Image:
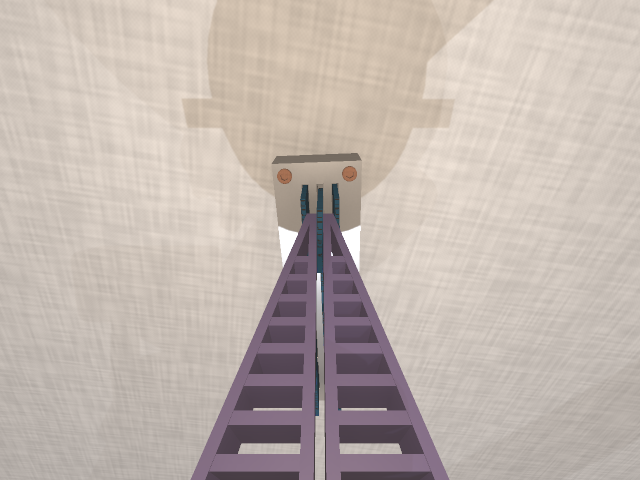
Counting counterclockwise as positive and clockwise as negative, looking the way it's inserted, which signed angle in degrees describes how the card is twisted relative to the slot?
-2°
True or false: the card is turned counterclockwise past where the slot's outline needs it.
False
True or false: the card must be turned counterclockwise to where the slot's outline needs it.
True
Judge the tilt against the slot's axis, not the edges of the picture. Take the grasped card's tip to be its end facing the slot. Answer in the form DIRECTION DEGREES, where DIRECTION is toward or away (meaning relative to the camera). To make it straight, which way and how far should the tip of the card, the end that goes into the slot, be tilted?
toward 4
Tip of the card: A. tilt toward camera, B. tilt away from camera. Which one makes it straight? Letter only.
A
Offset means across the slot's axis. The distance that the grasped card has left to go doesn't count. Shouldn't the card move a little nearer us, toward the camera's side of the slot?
No
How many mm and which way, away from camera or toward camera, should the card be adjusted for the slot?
1 mm away from the camera.
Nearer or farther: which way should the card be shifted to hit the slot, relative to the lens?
Farther
